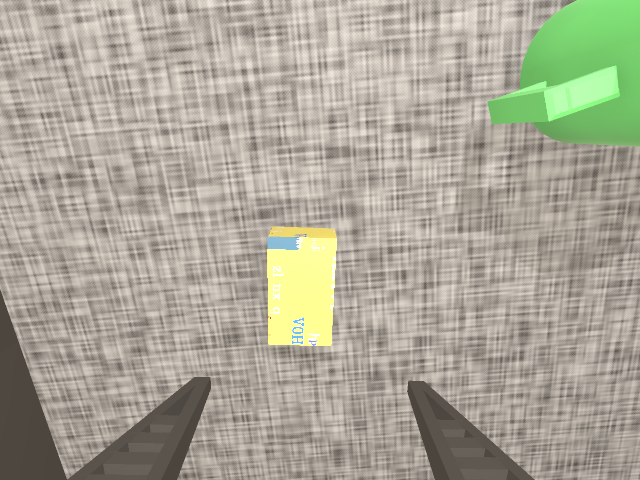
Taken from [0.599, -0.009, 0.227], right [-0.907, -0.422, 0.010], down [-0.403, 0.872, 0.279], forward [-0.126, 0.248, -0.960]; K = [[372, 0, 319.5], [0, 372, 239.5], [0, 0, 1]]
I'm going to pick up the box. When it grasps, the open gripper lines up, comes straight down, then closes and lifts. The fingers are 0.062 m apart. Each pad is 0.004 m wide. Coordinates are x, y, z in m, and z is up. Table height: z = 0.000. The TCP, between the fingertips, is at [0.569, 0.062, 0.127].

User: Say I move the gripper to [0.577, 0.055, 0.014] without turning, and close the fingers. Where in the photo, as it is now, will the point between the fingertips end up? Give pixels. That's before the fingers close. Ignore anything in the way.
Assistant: [304, 248]

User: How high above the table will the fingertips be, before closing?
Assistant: 0.014 m

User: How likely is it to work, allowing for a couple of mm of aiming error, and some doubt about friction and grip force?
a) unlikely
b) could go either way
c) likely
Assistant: c
